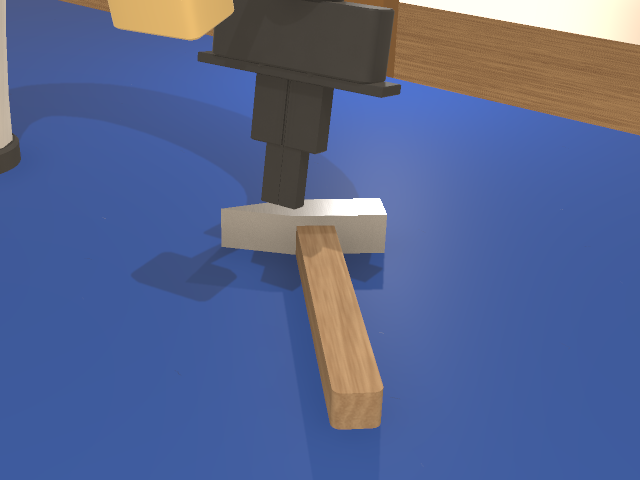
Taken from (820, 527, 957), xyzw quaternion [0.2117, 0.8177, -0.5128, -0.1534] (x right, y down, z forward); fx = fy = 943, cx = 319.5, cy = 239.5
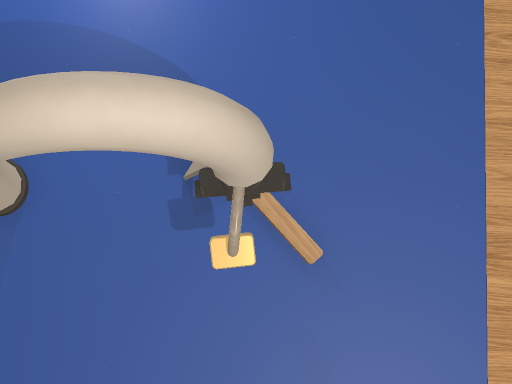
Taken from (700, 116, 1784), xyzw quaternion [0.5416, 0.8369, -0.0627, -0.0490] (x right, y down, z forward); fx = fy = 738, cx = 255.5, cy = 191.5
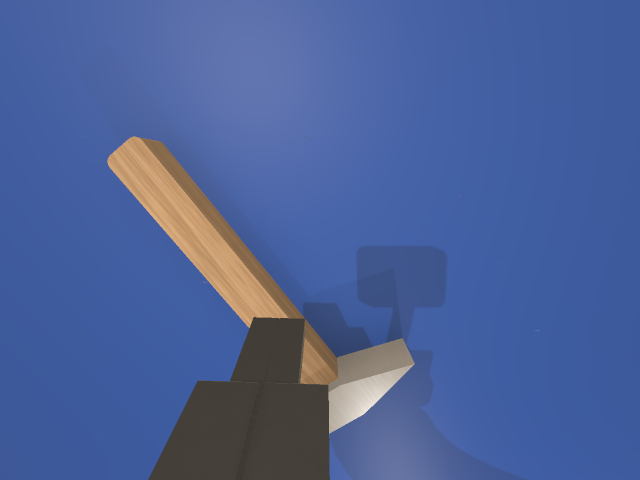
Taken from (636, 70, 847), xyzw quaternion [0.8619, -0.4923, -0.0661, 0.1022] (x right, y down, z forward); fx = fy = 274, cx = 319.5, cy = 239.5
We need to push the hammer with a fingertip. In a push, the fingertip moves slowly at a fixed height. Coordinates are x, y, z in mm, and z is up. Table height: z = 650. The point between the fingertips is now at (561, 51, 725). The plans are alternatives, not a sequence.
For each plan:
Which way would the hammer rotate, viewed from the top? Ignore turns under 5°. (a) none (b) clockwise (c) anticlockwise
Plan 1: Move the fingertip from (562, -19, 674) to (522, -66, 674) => b
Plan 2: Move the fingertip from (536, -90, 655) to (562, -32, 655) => c
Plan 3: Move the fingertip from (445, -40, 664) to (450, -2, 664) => b
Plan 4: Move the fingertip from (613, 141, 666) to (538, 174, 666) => c
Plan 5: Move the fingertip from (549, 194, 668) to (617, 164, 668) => b
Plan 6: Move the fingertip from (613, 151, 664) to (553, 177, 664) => c
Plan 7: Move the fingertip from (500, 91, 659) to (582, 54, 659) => b
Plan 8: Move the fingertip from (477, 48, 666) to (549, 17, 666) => b
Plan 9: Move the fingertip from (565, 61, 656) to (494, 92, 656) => c
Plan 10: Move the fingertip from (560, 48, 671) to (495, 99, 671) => c
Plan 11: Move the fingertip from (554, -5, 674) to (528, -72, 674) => b
